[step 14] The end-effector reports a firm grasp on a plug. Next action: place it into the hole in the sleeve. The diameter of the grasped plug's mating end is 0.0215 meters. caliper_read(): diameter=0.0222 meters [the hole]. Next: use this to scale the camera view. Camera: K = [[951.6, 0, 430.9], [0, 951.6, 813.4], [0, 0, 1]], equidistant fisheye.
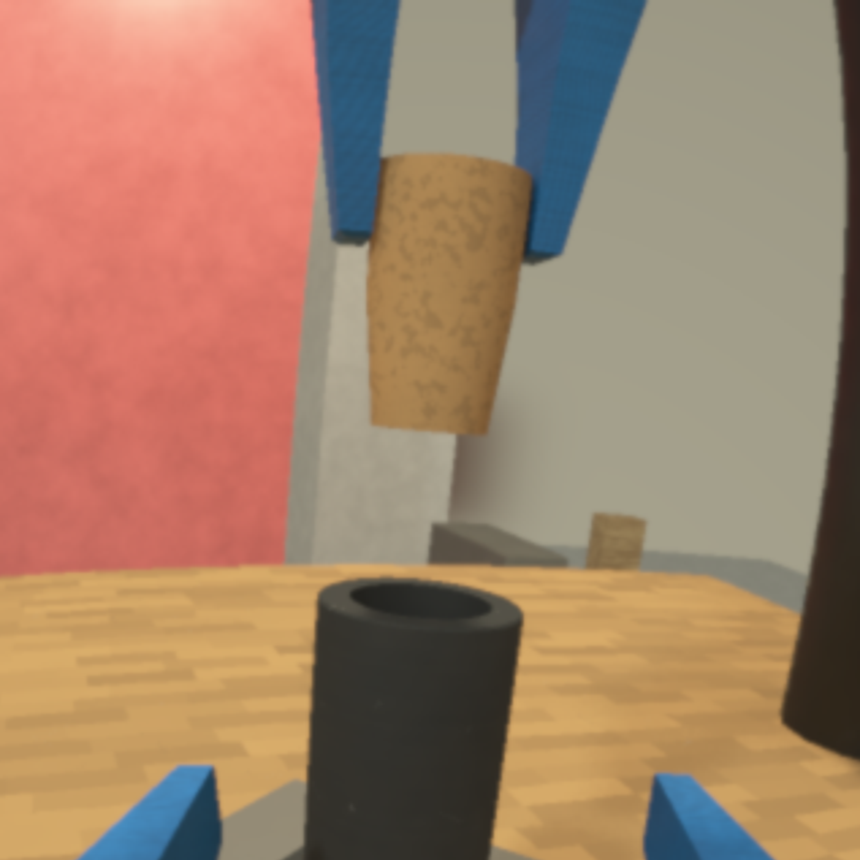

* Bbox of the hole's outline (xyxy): [349, 583, 492, 619]
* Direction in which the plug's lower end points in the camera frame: [-0.09, 0.90, 0.44]
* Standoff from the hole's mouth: 26.5 mm
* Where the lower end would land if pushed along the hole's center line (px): [411, 600]
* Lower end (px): [429, 428]
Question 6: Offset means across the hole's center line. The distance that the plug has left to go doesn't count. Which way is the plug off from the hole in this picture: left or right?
left
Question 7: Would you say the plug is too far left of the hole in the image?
Yes
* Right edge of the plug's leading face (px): [487, 434]
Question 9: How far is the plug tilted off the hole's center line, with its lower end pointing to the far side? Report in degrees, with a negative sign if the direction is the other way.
0
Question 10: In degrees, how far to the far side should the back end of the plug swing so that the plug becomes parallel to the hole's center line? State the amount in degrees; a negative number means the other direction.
0
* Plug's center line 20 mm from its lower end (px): [441, 296]
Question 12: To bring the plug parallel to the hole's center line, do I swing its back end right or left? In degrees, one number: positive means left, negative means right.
-1
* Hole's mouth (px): [421, 600]
